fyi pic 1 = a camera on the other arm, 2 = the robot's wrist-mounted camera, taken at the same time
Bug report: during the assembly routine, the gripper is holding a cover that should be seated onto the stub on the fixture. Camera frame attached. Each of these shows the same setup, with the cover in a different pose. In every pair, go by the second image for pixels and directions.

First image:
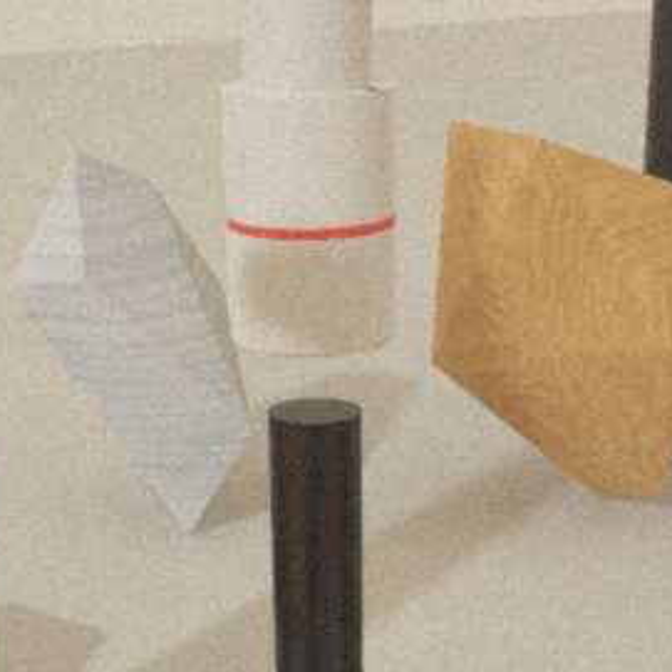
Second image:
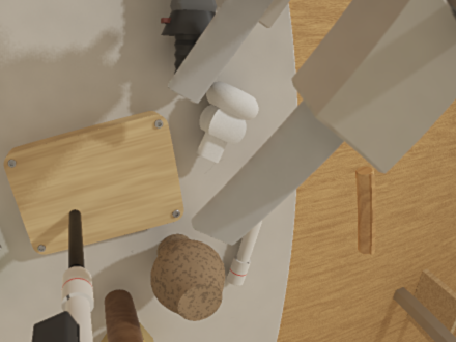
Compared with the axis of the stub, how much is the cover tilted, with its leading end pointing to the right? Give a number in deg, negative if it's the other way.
0
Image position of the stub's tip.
(76, 271)
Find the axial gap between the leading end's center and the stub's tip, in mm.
6.0

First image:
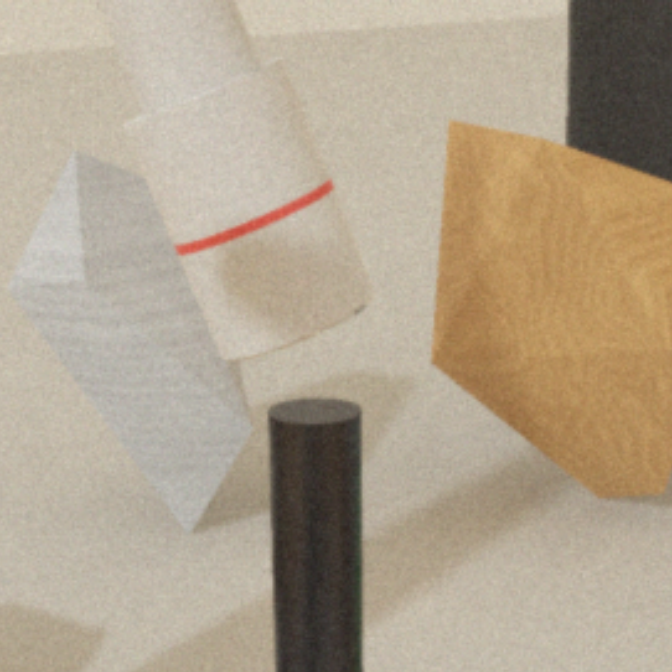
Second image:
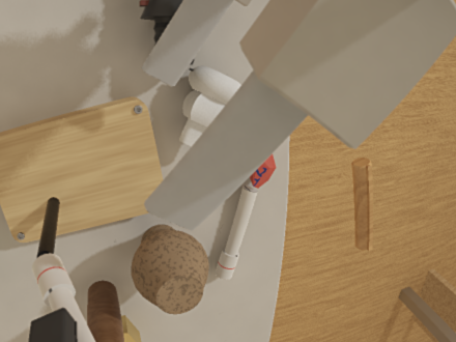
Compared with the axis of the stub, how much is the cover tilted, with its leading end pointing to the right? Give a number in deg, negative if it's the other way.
-21
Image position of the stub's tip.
(44, 258)
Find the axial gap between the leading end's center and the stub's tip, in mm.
7.0

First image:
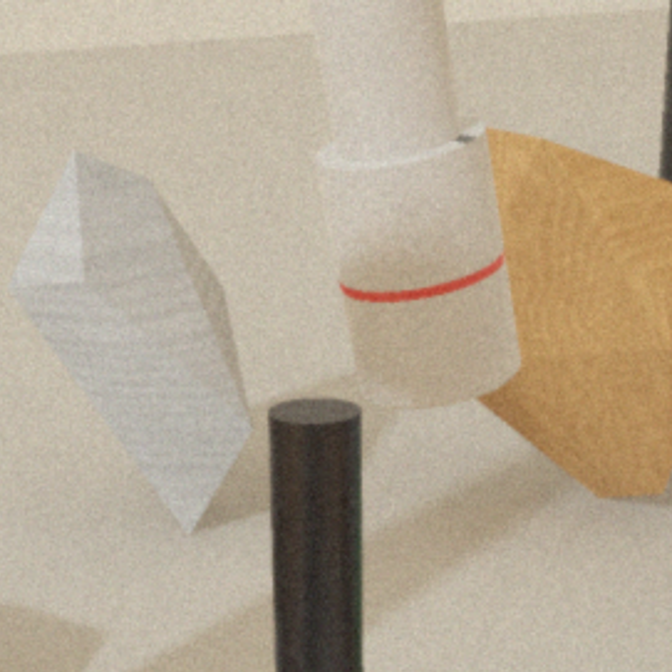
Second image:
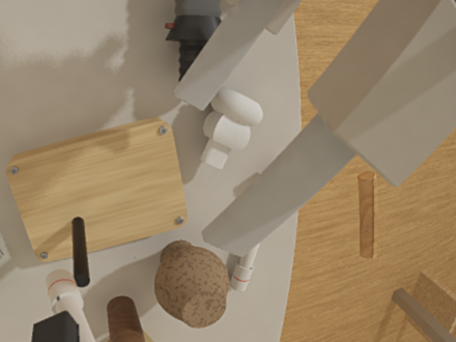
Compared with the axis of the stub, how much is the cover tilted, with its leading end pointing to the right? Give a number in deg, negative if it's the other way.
-11
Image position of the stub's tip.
(81, 280)
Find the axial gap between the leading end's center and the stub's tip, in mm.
2.1

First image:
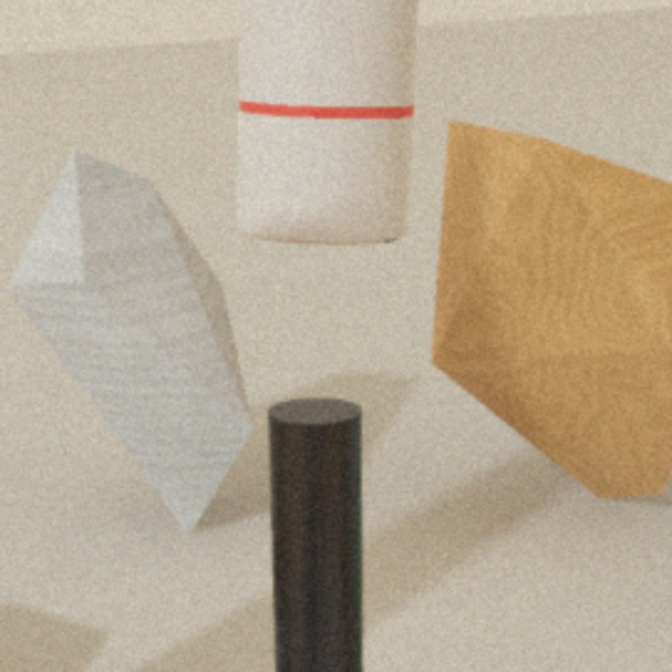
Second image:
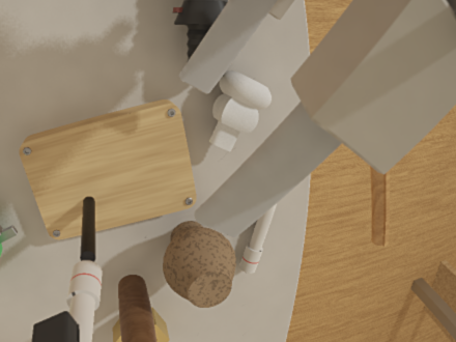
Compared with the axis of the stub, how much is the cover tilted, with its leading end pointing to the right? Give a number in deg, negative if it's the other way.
4
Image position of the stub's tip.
(87, 257)
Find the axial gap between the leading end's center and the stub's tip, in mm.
14.4

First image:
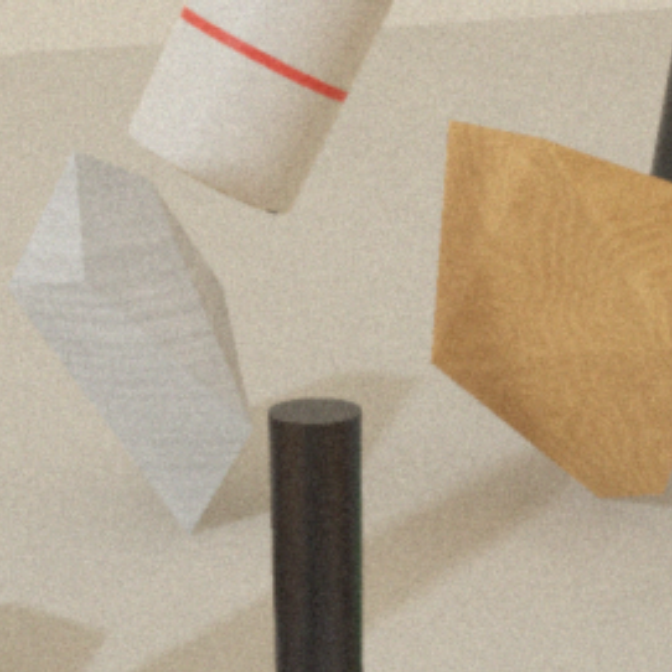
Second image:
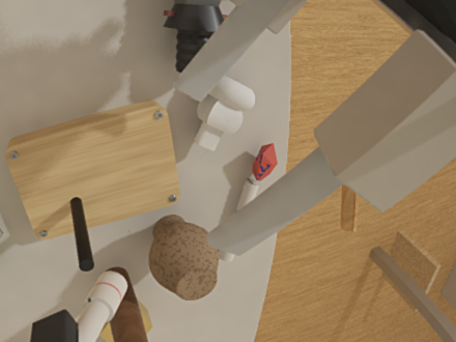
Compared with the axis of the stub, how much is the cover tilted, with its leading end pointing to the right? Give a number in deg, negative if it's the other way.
26
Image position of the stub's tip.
(86, 265)
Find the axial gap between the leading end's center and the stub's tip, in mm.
20.1
